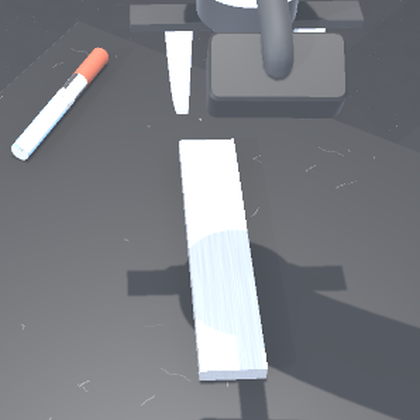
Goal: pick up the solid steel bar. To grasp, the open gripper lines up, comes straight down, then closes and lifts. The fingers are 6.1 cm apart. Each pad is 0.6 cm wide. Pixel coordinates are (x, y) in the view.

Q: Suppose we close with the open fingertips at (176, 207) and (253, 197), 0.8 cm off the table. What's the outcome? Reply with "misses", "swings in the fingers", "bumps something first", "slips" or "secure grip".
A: swings in the fingers
